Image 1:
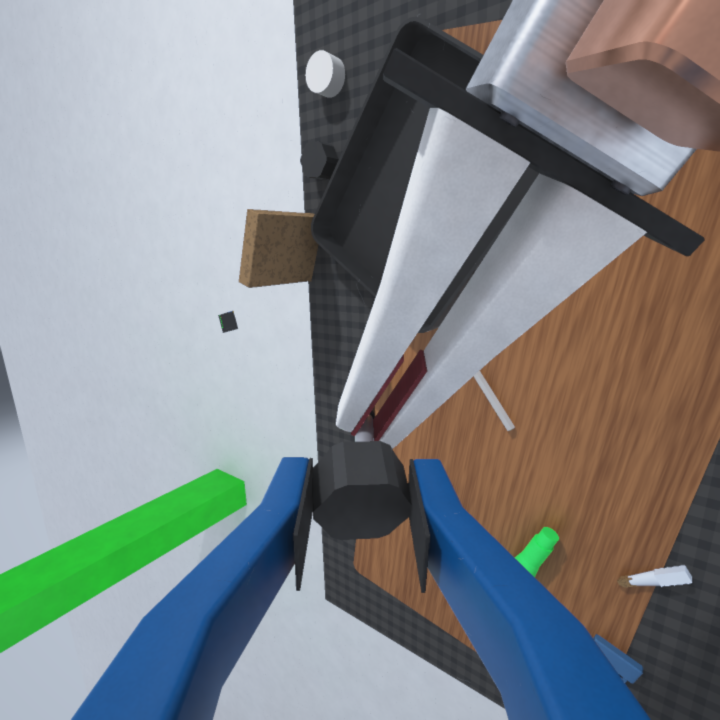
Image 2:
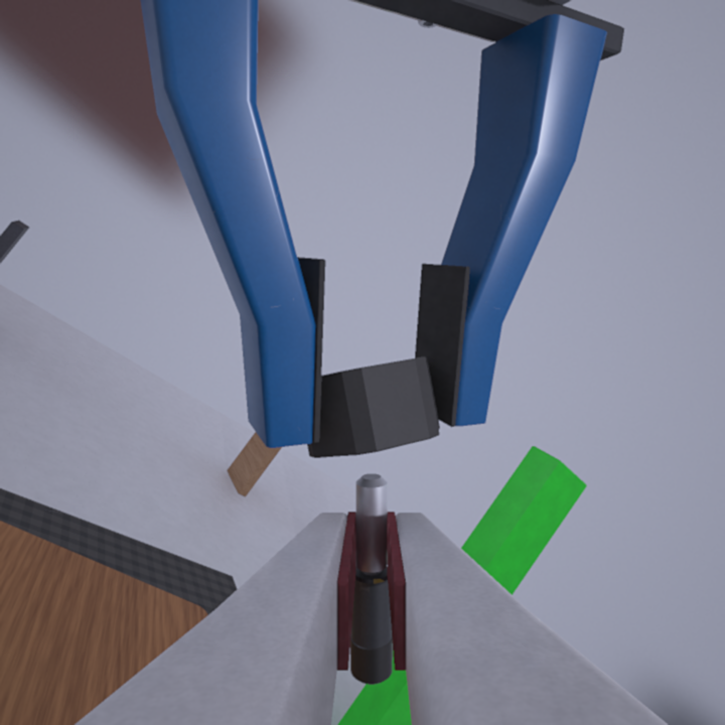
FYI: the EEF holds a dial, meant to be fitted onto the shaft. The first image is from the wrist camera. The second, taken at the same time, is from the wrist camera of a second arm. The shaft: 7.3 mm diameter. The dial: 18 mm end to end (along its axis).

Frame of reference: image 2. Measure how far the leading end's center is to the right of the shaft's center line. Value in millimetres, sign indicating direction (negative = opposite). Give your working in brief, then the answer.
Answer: Leading end at [377, 442], shaft at [371, 476]
Gap along the axis ≈ 7.4 mm
Pushed straight on, it lands at [377, 473]
Its miss has a component of 5.6 px right
Scale that way ≈ 4.27 px/mm
Offset = 5.6 / 4.27 = 1.3 mm
So: +1.3
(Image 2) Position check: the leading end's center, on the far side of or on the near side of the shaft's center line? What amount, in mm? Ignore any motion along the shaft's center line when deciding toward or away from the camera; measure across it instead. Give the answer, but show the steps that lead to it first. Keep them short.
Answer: Image 2: leading end at [377, 442], shaft at [371, 476]
Image 1: leading end at [358, 469], shaft at [364, 452]
Let g be the gap along the axis, d the offset away from image 2's camera, and s the offset to the right in image 2
s ≈ 1.3 mm
In image 2 it looks 7.8 mm out along the axis: 0.95 g + 0.31 d = 7.8
In image 1 it looks 5.8 mm out along the axis: 0.61 g + 0.7 d - 0.37 s = 5.8
Solving: g = 7.4 mm, d = 2.5 mm
So: Far side, 2.5 mm
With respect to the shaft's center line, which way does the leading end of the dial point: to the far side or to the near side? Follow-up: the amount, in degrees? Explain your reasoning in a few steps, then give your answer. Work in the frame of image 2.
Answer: If it were straight, the dial would be seen about 76° from end-on
It's seen about 83° from end-on
Its rear end leans 83 - 76 = 7° to the far side, so its leading end points to the near side
So: Near side, 7°
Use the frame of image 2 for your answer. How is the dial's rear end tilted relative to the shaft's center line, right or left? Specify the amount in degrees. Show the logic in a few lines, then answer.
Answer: Leading end at [377, 442]
10 mm back along its center line: [369, 400]
If it were straight, that would be at [377, 400]
The difference has a component of 7.8 px left
At about 4.26 px/mm, that's 7.8 / 4.26 = 1.8 mm
Its rear end leans asin(1.8 / 10) = 10° that way, so its leading end points right
So: Left, 10°
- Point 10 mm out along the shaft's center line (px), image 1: [364, 470]
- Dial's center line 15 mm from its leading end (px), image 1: [362, 506]
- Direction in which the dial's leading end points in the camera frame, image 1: [-0.10, -0.60, 0.79]
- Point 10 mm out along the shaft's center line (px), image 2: [371, 434]
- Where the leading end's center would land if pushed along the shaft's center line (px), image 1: [358, 456]
